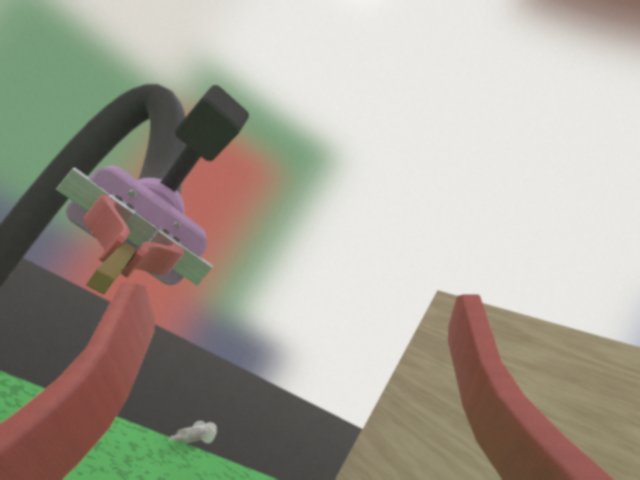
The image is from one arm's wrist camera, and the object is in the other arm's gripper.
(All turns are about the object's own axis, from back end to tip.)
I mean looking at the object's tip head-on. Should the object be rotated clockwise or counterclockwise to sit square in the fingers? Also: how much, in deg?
5° clockwise

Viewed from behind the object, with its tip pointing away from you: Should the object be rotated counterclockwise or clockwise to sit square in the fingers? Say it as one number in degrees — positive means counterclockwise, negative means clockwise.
5
